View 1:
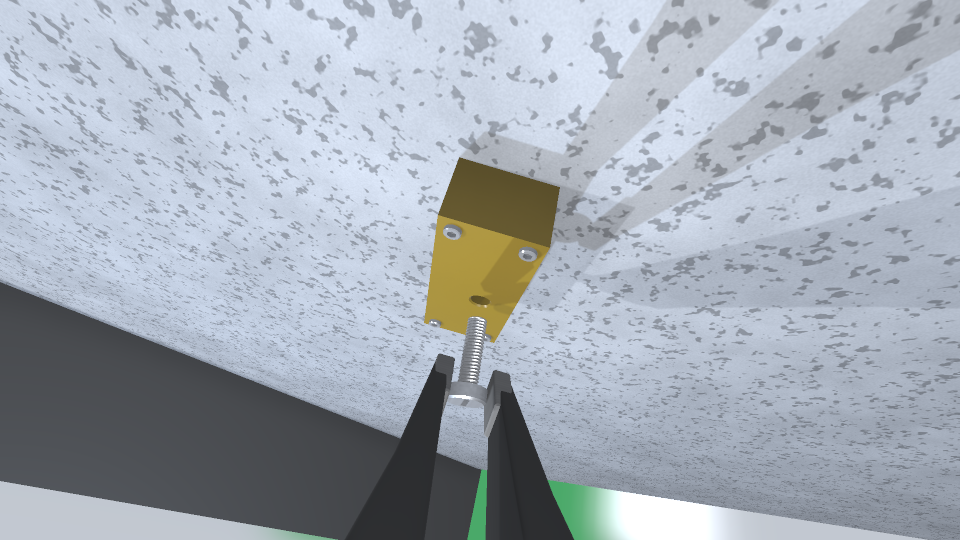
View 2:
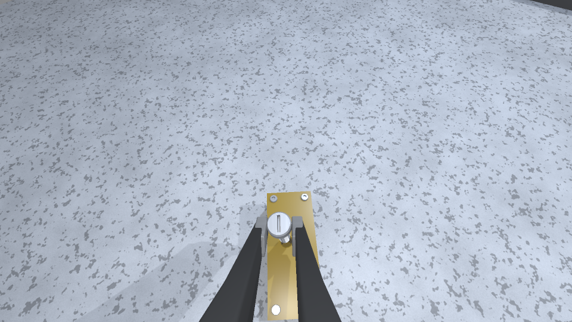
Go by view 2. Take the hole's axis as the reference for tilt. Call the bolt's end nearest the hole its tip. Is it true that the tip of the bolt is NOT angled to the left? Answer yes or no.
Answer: yes
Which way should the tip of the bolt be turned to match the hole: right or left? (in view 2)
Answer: Left
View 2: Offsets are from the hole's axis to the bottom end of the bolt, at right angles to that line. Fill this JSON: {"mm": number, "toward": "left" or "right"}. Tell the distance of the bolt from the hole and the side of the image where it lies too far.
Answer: {"mm": 1.0, "toward": "left"}
